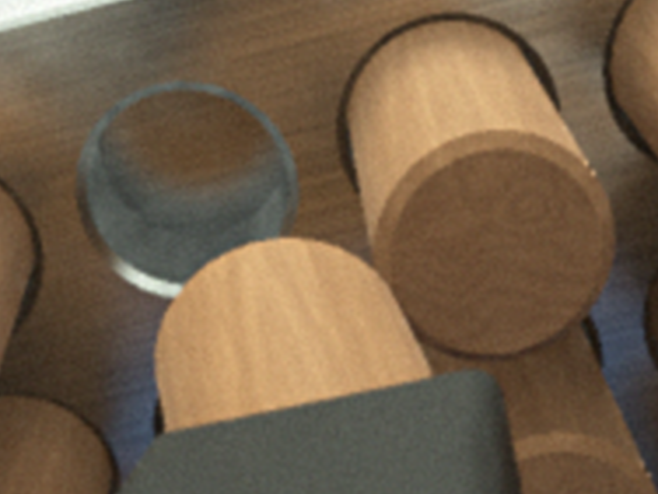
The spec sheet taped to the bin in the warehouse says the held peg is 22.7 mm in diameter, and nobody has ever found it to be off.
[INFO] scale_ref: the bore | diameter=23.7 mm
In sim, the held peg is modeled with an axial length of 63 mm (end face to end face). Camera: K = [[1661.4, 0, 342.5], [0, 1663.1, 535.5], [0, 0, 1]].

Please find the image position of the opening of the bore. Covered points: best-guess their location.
[187, 193]

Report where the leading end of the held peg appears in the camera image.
[279, 350]

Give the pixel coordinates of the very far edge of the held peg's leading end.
[272, 445]

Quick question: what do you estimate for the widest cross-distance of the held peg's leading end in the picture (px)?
220 px

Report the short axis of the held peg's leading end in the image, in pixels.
194 px

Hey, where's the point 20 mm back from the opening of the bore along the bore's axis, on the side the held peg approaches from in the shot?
[180, 250]

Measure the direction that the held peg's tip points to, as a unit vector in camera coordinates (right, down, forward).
[-0.18, -0.54, 0.82]

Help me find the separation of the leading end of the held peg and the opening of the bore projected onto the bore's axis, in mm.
51 mm

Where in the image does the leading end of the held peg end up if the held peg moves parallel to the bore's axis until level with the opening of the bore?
[273, 181]

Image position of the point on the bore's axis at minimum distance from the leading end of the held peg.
[167, 365]

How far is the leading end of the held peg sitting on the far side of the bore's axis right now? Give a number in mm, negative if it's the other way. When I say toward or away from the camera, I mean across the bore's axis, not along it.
-2
